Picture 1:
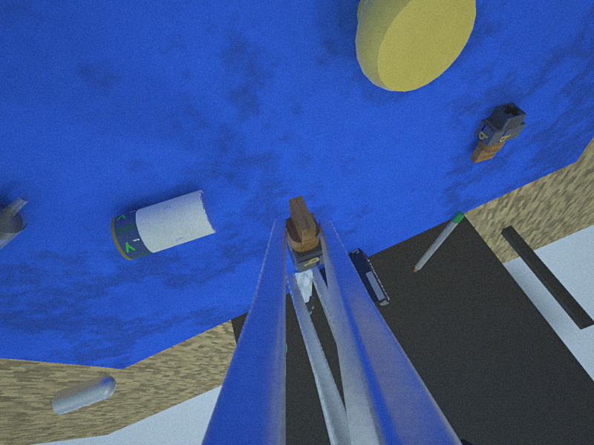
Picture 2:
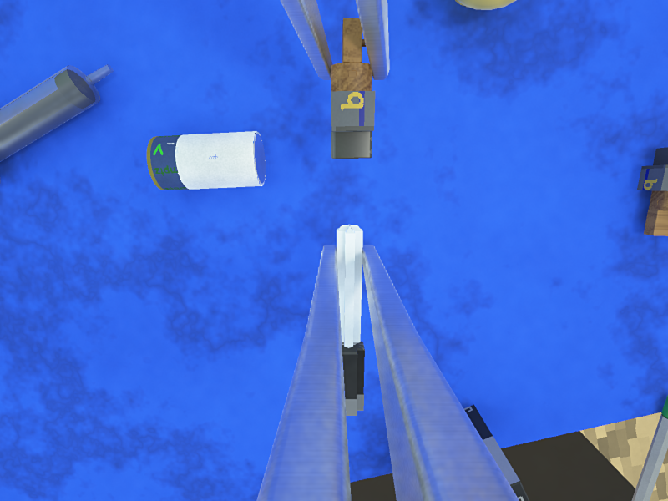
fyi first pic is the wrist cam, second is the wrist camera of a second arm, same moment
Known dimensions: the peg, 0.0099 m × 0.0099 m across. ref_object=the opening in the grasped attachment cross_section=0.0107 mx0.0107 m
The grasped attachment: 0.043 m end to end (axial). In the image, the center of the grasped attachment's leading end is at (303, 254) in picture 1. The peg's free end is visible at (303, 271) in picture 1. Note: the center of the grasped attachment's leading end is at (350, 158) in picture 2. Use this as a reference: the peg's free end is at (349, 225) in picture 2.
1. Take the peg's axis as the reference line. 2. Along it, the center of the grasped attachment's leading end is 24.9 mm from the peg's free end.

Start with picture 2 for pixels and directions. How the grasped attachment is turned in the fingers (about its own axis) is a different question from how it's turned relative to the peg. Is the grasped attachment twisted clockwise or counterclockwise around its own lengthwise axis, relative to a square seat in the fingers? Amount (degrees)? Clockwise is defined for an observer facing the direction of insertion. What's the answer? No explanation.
counterclockwise, 20 degrees
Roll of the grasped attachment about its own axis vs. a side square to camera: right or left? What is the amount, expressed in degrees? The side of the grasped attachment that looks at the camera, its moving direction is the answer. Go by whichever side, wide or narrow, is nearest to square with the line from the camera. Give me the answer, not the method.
right, 3 degrees
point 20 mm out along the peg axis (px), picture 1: (303, 258)
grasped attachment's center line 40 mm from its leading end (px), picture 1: (302, 216)
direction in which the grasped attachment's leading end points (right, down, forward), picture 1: [0.05, 0.49, 0.87]
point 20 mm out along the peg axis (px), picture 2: (350, 172)
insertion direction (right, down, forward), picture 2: [0.00, 0.97, 0.25]
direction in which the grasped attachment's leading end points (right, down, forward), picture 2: [0.01, 0.97, 0.25]
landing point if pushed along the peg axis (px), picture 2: (349, 225)
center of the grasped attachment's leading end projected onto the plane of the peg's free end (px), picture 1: (303, 271)
